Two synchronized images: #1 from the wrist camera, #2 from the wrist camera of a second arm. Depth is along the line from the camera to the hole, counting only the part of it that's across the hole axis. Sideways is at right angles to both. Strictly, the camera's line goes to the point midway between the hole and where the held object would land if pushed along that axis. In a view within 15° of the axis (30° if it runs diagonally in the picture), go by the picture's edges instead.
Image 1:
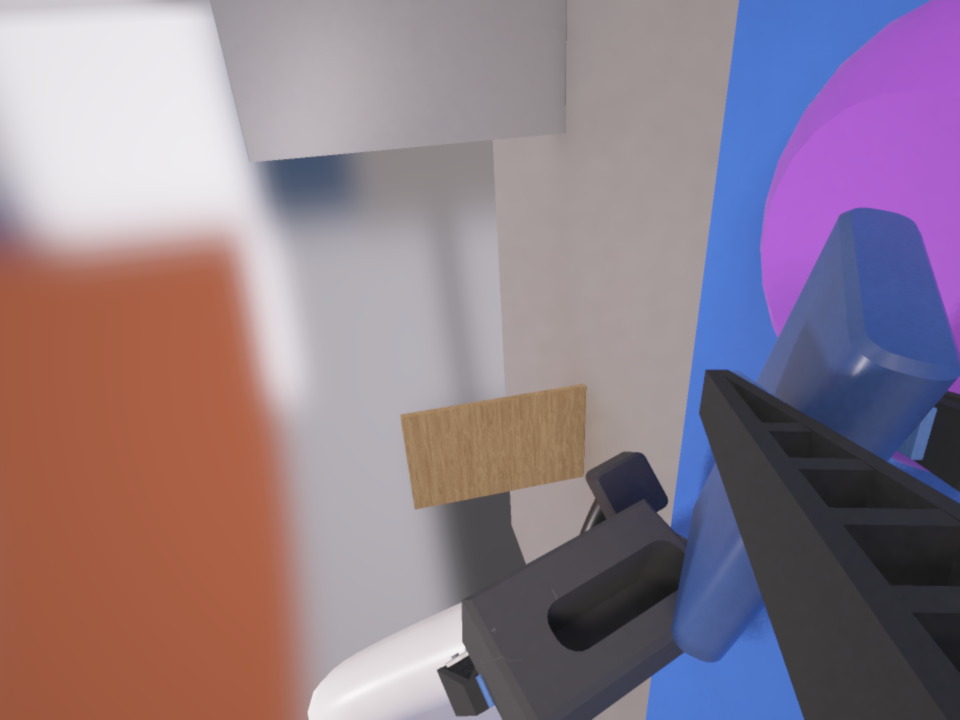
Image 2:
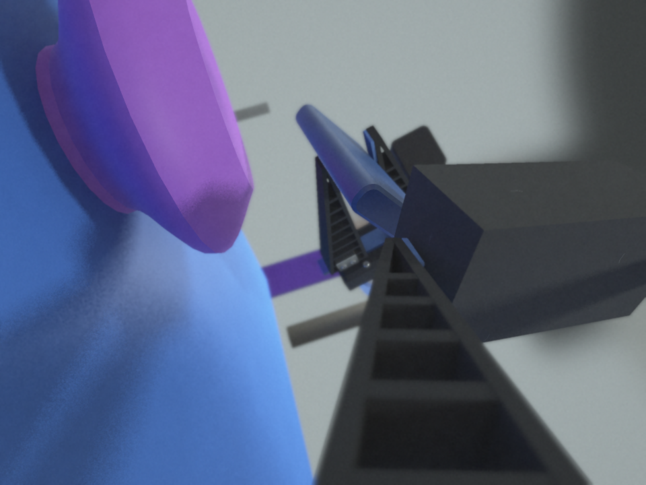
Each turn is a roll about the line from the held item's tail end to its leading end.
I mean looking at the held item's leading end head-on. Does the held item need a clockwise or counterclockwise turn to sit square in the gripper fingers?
clockwise
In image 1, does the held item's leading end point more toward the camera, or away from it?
away
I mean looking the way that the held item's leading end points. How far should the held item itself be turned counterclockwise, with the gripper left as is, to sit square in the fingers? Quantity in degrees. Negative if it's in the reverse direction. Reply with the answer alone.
24.7
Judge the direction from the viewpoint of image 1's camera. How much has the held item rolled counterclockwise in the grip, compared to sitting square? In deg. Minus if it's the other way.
-24.7
